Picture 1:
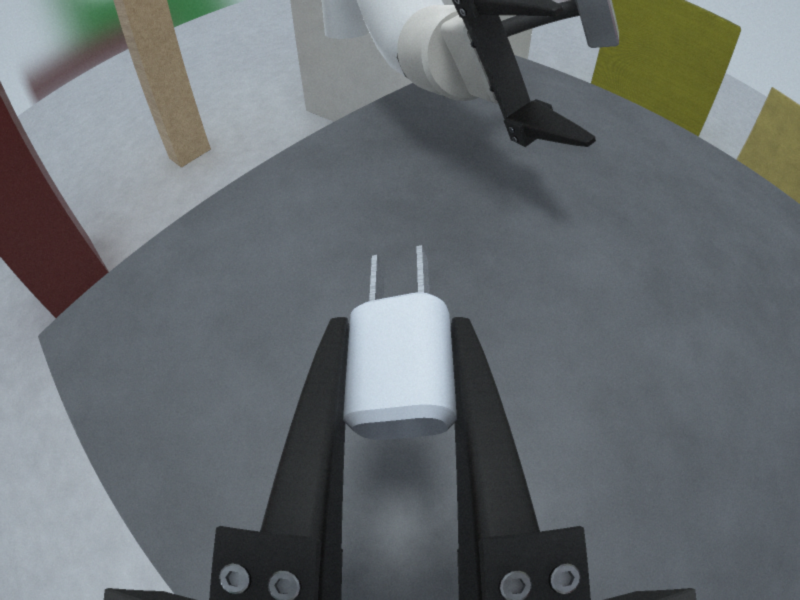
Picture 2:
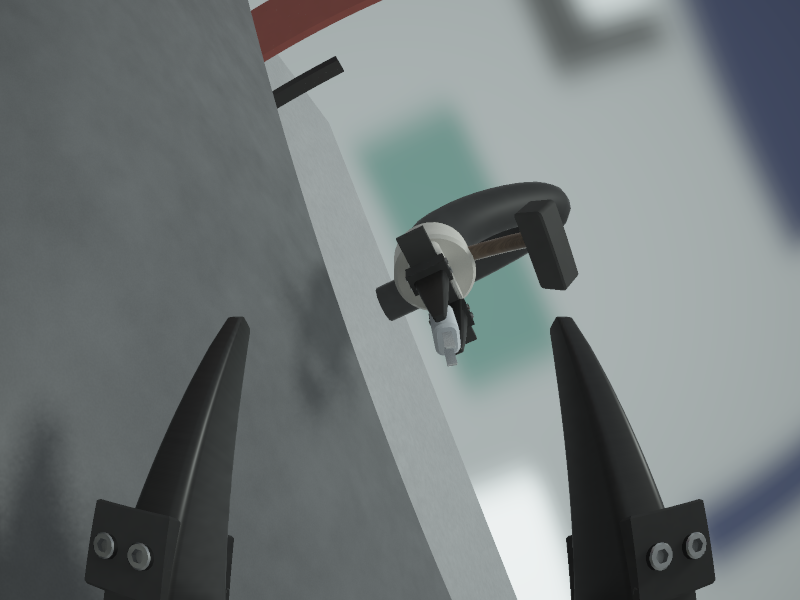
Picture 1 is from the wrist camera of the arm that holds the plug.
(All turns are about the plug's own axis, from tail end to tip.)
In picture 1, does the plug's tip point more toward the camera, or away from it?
away

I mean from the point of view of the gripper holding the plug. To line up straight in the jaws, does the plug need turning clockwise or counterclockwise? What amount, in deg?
clockwise, 17.3°
